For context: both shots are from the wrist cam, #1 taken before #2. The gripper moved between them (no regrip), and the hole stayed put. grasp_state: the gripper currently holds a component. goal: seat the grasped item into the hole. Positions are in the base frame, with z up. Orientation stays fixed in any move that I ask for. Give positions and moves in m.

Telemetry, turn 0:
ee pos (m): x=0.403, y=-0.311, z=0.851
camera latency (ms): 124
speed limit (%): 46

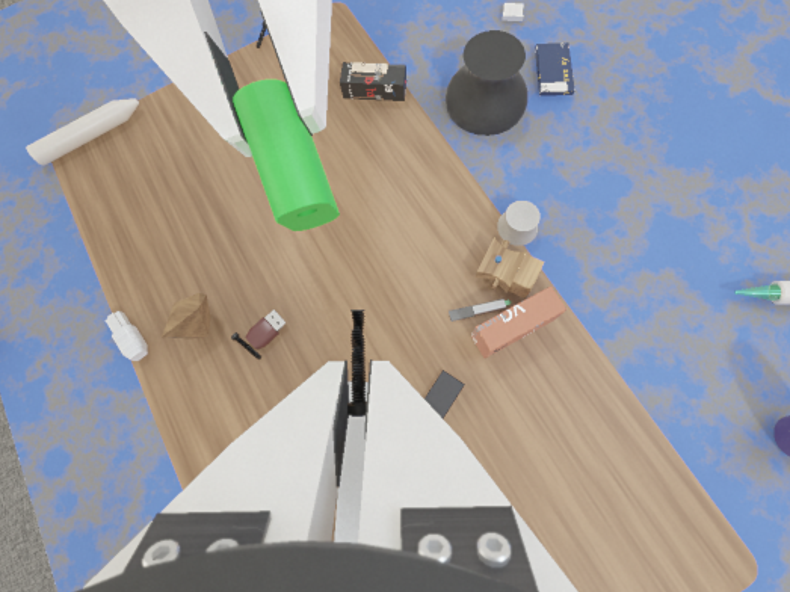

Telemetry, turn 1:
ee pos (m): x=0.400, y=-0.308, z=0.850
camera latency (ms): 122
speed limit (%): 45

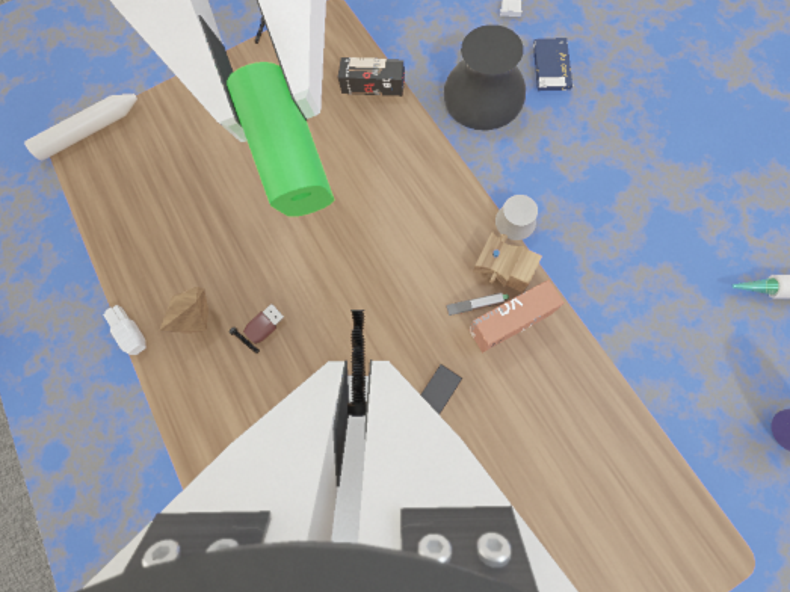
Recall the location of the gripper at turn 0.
x=0.403, y=-0.311, z=0.851
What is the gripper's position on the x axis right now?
0.400
